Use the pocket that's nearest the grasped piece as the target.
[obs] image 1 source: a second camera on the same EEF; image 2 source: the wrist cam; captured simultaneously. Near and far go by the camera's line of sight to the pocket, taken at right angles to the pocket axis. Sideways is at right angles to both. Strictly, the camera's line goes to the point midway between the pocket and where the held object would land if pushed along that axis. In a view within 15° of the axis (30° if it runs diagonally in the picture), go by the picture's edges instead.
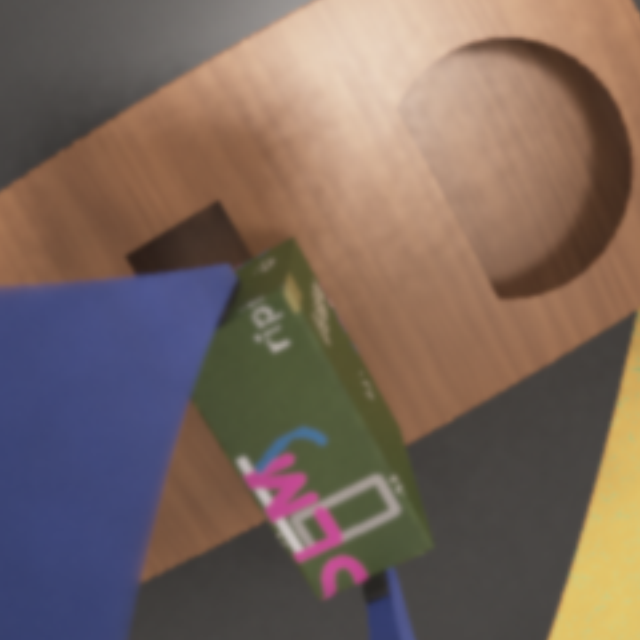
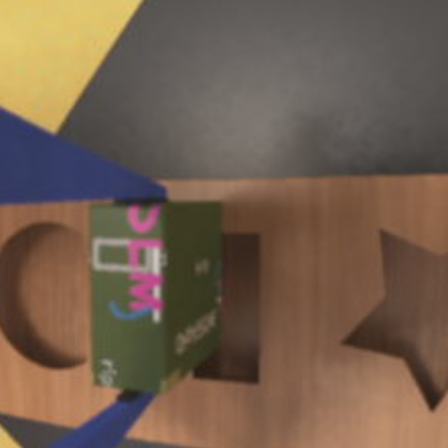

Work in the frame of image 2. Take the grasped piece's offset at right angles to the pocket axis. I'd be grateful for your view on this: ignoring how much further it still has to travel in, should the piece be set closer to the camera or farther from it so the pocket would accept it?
closer

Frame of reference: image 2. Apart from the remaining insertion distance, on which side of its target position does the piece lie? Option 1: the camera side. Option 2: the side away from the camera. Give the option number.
2
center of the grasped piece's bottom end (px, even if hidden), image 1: (306, 356)
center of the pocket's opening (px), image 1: (232, 329)
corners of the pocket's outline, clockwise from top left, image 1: (123, 256), (218, 199), (338, 400), (246, 450)
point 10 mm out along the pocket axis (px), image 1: (230, 341)
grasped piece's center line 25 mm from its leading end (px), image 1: (305, 392)
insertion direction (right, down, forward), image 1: [-0.04, -0.20, 0.98]
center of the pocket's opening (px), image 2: (225, 308)
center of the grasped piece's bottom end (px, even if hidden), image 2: (191, 272)
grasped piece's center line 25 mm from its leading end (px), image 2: (167, 282)
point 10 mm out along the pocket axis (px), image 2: (217, 314)
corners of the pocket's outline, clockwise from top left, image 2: (191, 232), (260, 232), (259, 384), (192, 378)
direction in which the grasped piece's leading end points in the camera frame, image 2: [0.35, 0.00, 0.94]
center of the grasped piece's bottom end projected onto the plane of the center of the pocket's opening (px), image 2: (194, 271)
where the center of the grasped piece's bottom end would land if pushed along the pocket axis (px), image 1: (305, 353)

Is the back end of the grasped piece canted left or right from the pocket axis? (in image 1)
left

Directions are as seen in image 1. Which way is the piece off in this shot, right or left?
It's off to the right.

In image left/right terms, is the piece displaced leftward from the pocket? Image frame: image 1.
No
